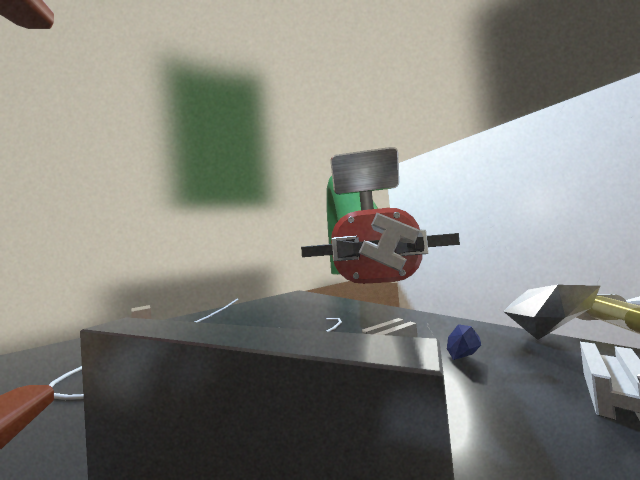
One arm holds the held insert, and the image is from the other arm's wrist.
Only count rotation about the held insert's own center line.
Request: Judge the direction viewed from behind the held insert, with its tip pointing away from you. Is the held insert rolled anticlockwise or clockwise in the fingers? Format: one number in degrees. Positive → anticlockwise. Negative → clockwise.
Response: +29

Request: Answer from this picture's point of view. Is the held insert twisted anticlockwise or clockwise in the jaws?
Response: clockwise

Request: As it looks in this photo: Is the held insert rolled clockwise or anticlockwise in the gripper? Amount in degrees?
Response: clockwise, 29 degrees
